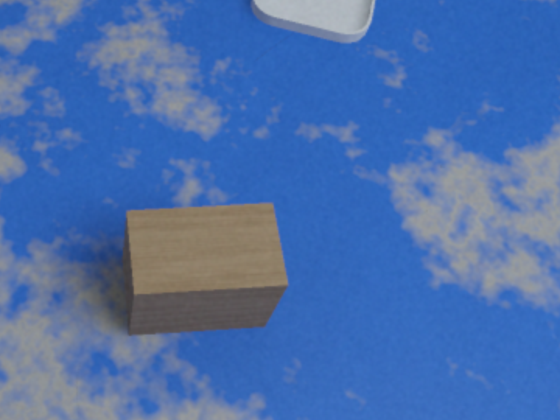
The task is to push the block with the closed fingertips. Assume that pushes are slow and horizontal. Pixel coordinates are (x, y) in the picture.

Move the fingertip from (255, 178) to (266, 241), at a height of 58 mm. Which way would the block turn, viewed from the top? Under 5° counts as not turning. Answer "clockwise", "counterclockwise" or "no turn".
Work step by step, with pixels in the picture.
In the picture, it goes mostly down.
The center of mass is at (198, 271). Projected to the push's height, it's at (203, 255).
The push's line passes right of the center of mass.
Pushing down, right of the center of mass, turns it clockwise.
Answer: clockwise
